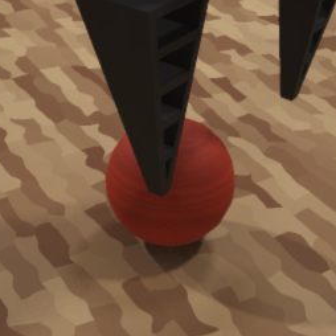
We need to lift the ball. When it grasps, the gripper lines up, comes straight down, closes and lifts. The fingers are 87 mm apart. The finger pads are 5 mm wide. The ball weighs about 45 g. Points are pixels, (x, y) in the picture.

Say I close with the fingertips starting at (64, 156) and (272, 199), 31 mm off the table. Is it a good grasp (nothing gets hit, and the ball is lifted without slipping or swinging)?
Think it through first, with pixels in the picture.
Way in: clear.
The fingers overlap it by 21 mm from their tips.
Width at the pads: 50 mm
Once gripped, the pads press on it about 15° from head-on.
Weight: about 45 g
Center of mass: (170, 180), 6 mm horizontally from the middle of where it's gripped
The pads can hold that.
Answer: Yes.
